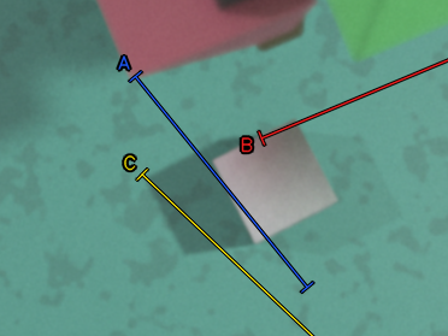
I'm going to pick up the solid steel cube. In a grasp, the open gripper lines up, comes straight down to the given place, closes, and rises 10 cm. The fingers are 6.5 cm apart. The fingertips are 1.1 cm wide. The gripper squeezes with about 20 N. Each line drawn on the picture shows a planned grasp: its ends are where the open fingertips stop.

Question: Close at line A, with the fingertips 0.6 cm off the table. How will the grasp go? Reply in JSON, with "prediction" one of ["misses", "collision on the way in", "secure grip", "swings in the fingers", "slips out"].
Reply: {"prediction": "secure grip"}
